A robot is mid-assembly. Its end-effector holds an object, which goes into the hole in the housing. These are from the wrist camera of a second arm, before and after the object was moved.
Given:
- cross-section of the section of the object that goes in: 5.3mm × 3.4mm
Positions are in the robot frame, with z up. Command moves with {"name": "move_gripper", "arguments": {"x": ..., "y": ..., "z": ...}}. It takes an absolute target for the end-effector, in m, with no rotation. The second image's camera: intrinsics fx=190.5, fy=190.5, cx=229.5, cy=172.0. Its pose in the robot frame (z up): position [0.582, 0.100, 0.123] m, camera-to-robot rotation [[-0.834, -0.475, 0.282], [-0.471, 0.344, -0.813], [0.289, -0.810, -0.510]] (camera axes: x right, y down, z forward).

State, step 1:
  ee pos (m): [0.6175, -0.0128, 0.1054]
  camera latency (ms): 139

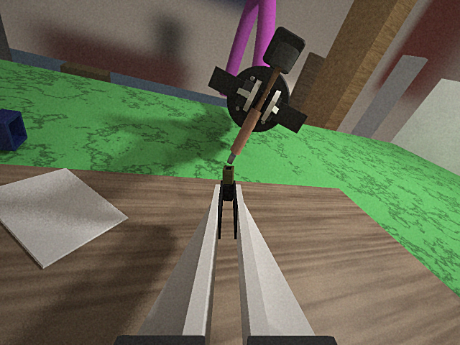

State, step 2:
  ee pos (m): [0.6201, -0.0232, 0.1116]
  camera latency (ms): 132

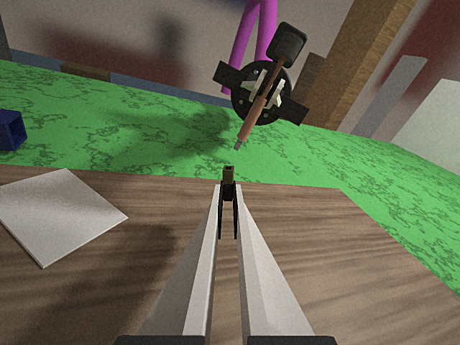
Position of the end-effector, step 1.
[0.6175, -0.0128, 0.1054]
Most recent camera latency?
132 ms
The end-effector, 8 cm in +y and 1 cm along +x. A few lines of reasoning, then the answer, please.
Now at [0.6201, -0.0232, 0.1116]
Move by [0.0100, 0.0800, 0.0000]
x: 0.6201 + 0.0100 = 0.6301
y: -0.0232 + 0.0800 = 0.0568
z: 0.1116 + 0.0000 = 0.1116
So: {"name": "move_gripper", "arguments": {"x": 0.6301, "y": 0.0568, "z": 0.1116}}
